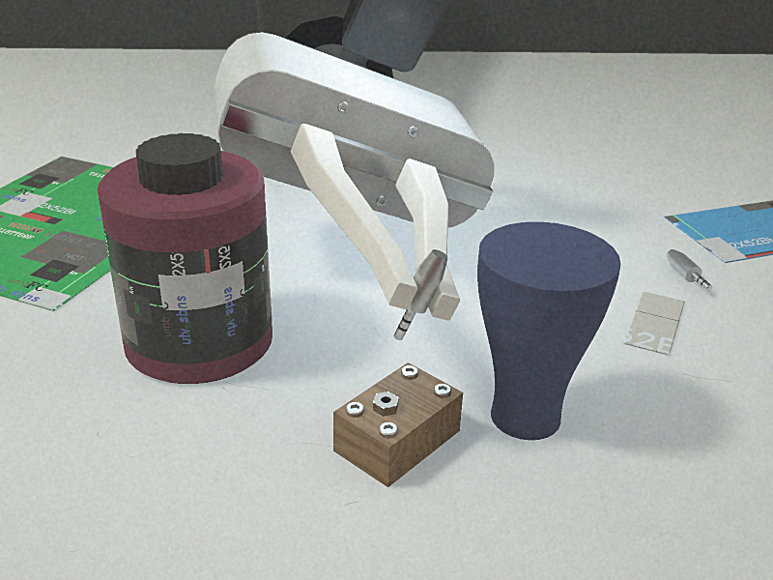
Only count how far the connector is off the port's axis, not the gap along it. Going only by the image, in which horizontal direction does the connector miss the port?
Rightward
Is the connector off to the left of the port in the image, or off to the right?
It's off to the right.
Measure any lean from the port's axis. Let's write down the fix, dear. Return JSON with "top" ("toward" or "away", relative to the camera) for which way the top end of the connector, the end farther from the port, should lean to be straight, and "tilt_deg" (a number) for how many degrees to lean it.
{"top": "toward", "tilt_deg": 4}
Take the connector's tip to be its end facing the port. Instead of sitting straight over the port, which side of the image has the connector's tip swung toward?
Left
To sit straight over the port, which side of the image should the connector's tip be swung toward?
Right
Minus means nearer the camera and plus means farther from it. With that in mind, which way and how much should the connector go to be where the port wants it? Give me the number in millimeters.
-3.9 mm
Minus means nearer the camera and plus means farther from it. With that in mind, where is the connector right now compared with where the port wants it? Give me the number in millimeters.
+3.9 mm
